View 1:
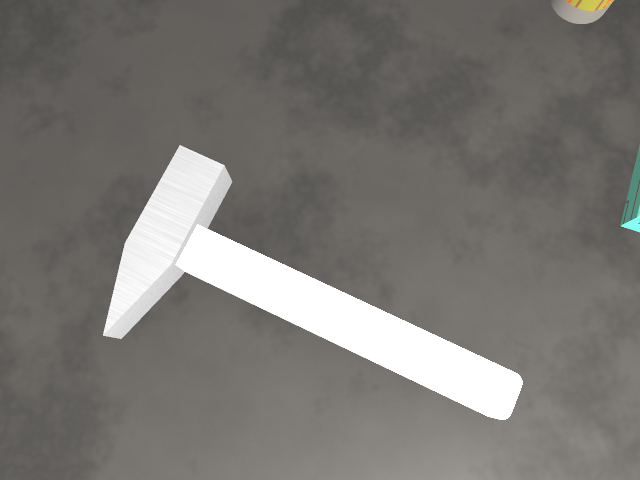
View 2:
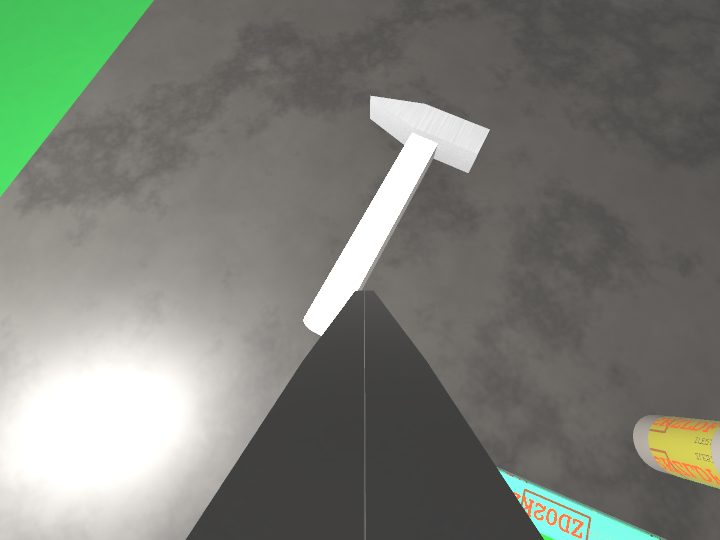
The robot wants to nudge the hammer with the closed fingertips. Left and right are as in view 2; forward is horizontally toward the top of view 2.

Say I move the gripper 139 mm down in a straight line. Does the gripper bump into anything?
No
